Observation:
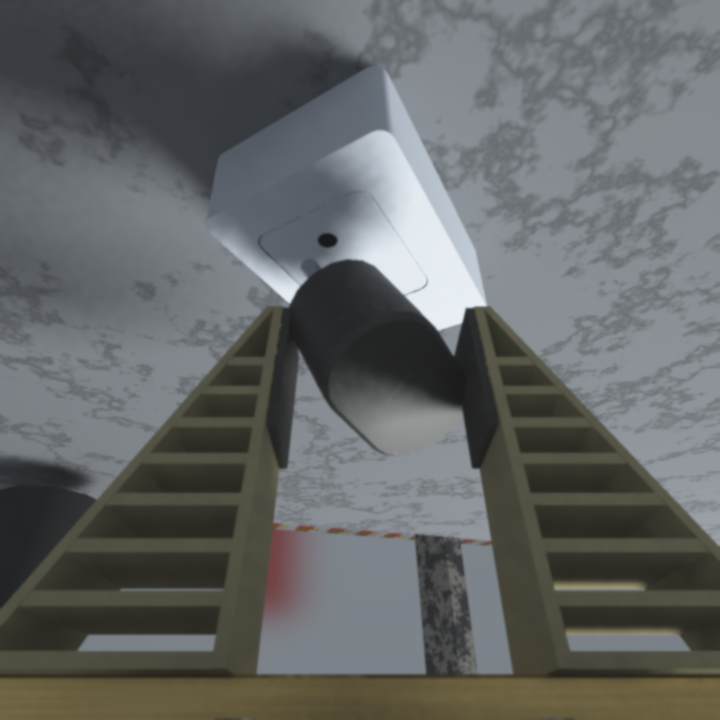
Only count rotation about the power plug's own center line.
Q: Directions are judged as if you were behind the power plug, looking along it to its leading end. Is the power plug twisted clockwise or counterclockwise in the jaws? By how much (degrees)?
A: counterclockwise, 31.5 deg
